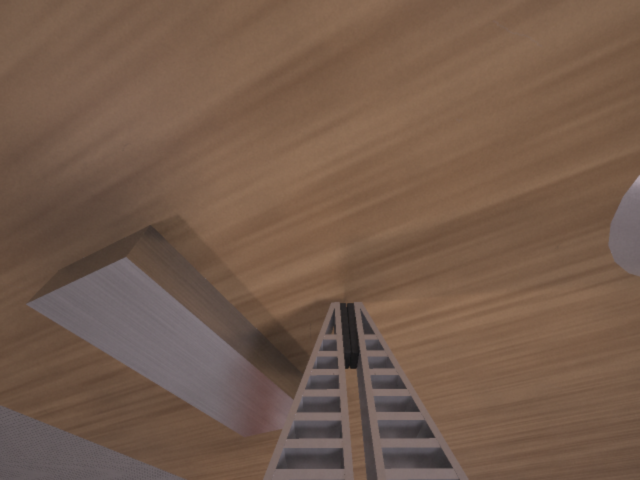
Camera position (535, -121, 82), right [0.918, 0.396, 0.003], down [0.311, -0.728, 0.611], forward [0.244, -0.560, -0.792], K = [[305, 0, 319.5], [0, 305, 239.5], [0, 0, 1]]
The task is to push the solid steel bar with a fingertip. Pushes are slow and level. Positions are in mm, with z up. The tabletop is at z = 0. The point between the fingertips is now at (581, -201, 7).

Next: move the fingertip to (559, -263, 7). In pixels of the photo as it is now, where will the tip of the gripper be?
(246, 378)

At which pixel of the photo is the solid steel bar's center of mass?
(209, 357)

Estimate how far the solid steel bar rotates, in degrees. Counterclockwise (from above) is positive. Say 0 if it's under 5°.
-25
